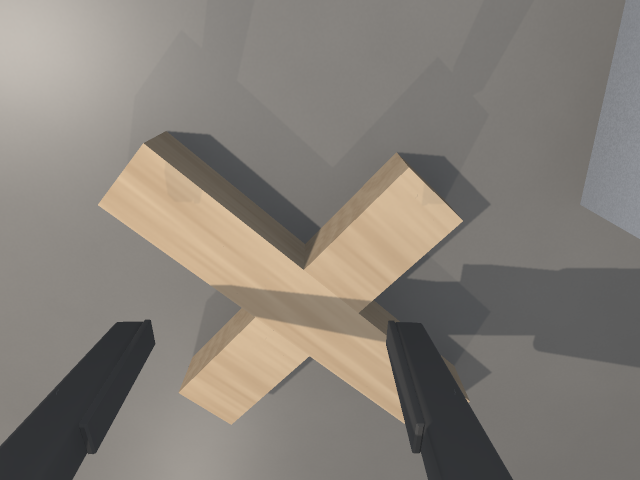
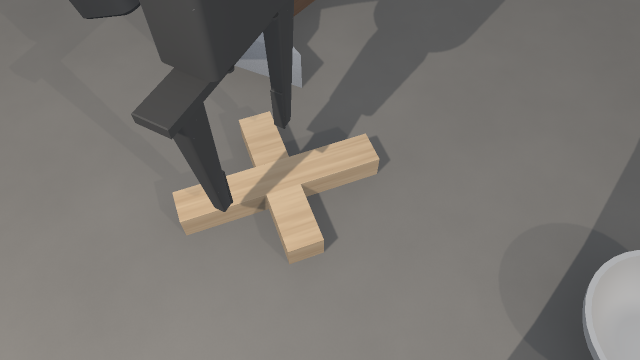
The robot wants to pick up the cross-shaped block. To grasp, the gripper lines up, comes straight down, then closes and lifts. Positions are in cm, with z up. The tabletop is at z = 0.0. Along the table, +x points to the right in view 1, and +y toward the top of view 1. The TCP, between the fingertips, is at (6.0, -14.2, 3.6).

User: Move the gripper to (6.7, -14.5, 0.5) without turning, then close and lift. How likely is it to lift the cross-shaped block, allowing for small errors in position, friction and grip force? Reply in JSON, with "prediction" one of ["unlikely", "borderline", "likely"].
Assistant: {"prediction": "borderline"}
